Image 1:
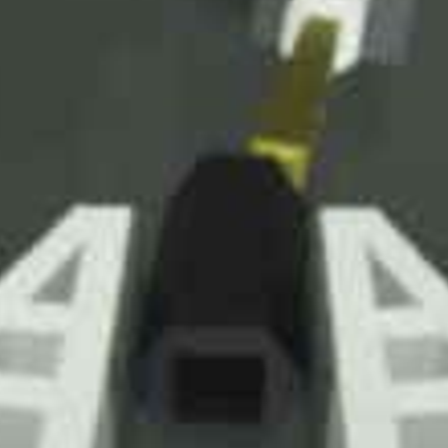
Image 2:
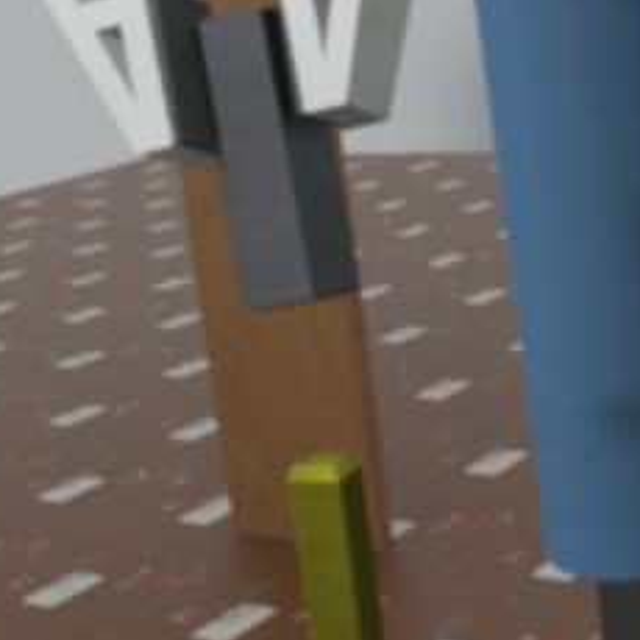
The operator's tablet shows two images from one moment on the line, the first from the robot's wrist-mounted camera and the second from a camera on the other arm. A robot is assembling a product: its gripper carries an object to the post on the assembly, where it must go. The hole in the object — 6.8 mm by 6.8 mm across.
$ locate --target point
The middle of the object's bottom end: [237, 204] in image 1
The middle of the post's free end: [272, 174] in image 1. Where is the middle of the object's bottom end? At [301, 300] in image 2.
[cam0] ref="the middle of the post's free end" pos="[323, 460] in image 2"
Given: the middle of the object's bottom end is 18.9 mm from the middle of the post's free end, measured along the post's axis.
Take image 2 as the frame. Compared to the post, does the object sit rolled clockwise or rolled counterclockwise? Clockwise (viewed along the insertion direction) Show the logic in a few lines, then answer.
Across its leading end, its midline runs from [247, 308] to [357, 291]
Matched to the post, that would run from [250, 307] to [354, 292]
So it's rolled about 8° counterclockwise
=> Counterclockwise
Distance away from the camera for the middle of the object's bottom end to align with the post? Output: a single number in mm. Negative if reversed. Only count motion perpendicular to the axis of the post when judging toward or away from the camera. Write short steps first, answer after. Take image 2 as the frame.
Image 2: leading end at [301, 300], post at [323, 460]
Image 1: leading end at [237, 204], post at [272, 174]
Let g be the gap along the axis, d the offset away from image 2's camera, and s the offset to the right in image 2
s ≈ 0.0 mm
In image 2 it looks 16.9 mm out along the axis: 0.95 g + 0.31 d = 16.9
In image 1 it looks 3.8 mm out along the axis: 0.35 g + 0.76 d + 0.55 s = 3.8
Solving: g = 19.0 mm, d = -3.8 mm
=> 3.8
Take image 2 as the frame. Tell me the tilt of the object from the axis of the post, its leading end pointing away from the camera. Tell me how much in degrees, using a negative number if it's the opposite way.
-9
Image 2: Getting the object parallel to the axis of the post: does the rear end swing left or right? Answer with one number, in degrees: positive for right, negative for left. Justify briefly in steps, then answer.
Leading end at [301, 300]
20 mm back along its center line: [266, 110]
If it were straight, that would be at [276, 110]
The difference has a component of 9.4 px left
At about 9.75 px/mm, that's 9.4 / 9.75 = 1.0 mm
Its rear end leans asin(1.0 / 20) = 3° that way, so its leading end points right
=> 3
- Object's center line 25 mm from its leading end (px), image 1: [221, 353]
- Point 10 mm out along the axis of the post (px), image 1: [261, 205]
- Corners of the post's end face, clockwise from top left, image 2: [292, 467], [312, 451], [355, 452], [335, 468]
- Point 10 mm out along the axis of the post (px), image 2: [311, 372]
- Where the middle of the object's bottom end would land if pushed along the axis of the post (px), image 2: [325, 470]
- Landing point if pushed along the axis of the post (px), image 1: [262, 144]
